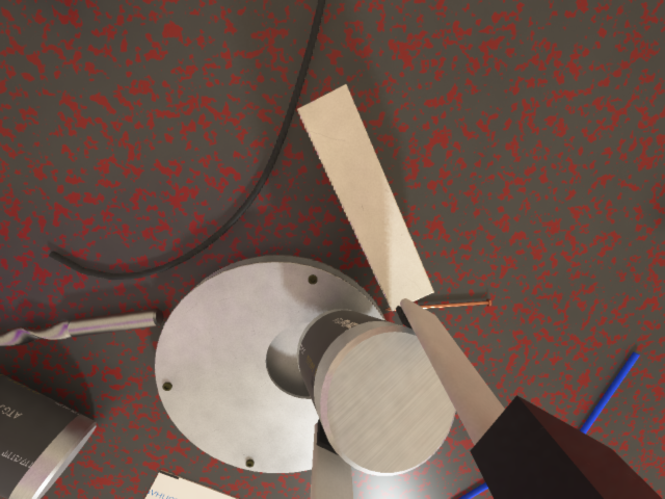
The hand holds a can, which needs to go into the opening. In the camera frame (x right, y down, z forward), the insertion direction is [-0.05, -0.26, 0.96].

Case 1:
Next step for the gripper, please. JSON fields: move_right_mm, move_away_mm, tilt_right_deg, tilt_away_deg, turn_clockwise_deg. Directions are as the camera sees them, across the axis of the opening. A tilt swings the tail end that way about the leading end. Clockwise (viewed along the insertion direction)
{"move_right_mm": -19.7, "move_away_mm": 16.9, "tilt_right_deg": -10, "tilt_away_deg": 20, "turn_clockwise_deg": 0}
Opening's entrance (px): (309, 362)
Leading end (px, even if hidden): (339, 352)
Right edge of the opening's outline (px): (352, 360)
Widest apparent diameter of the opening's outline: 87 px
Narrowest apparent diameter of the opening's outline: 76 px
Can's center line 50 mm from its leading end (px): (362, 373)
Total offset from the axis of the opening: 25.9 mm
